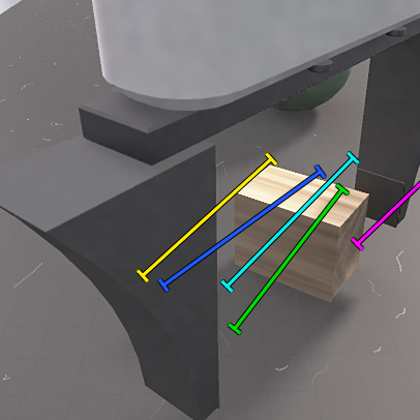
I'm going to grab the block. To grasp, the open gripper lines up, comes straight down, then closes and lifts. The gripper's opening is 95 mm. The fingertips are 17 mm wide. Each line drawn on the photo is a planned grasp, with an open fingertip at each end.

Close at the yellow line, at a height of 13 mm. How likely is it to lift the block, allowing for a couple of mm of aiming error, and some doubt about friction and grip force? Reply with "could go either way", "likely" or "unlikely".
unlikely
